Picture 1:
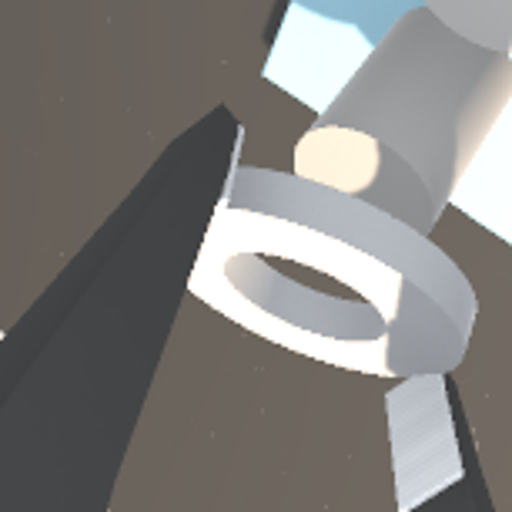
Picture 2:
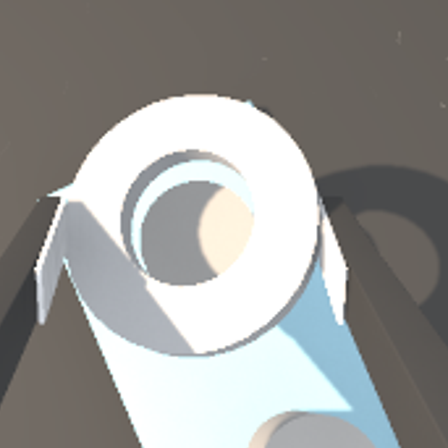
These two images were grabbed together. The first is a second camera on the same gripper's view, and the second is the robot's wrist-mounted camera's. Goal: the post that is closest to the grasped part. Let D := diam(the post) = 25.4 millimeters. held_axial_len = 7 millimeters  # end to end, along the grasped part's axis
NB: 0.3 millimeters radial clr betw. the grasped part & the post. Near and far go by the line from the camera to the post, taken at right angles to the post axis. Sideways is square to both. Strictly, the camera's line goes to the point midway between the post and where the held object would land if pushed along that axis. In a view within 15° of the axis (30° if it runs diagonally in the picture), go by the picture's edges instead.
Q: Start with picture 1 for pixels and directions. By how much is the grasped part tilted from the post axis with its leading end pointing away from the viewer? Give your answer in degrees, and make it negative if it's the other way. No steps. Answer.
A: -9
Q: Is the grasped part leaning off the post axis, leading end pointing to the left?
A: yes
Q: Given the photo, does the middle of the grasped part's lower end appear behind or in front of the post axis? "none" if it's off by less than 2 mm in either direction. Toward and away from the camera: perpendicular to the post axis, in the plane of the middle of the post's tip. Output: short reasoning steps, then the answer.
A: Leading end at [319, 259], post at [361, 189]
Gap along the axis ≈ 14.9 mm
Pushed straight on, it lands at [365, 194]
Its miss has a component of 1.5 px away from the viewer
Scale that way ≈ 3.74 px/mm
Offset = 1.5 / 3.74 = 0.4 mm
=> none
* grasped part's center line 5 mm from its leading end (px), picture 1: [307, 288]
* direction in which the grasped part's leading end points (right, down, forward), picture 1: [0.36, -0.77, 0.52]
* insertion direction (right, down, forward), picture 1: [0.49, -0.59, 0.64]
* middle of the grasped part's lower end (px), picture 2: [195, 224]
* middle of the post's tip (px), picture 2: [199, 238]
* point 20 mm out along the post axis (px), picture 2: [200, 219]
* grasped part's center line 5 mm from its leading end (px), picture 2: [188, 217]
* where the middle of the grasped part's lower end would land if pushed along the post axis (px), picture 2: [194, 238]
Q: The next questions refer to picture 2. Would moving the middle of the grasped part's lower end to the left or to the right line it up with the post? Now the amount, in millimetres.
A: right, 0.9 mm
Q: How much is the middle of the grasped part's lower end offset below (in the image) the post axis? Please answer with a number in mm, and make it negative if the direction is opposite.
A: 0.0
